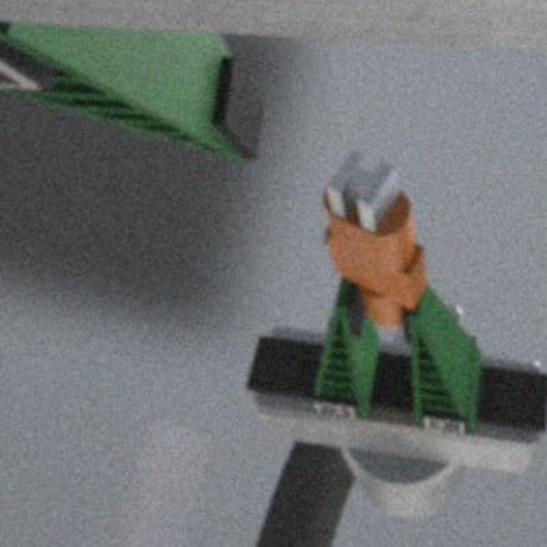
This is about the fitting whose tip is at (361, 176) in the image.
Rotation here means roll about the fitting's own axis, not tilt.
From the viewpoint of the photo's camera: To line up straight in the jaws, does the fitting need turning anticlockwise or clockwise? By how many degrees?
19° anticlockwise
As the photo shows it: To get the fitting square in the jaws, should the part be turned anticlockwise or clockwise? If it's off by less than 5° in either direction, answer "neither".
Anticlockwise
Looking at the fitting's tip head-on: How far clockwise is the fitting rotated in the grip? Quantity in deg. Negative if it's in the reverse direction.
19
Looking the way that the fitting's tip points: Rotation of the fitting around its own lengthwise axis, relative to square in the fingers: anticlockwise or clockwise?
Anticlockwise
